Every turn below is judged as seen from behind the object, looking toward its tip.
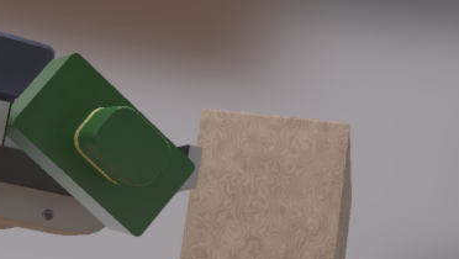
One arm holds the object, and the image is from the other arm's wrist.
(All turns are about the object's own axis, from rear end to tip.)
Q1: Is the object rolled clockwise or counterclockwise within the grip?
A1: counterclockwise
